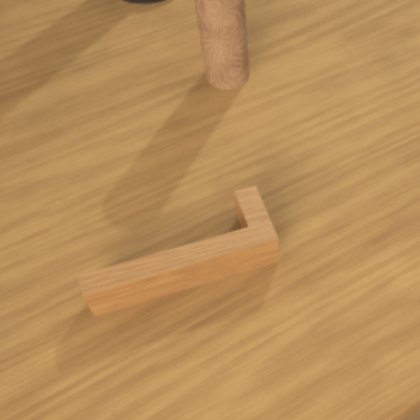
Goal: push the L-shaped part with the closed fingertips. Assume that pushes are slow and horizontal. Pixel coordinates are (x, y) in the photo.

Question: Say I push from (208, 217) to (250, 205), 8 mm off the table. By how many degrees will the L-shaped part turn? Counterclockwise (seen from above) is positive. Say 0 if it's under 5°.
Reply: -12
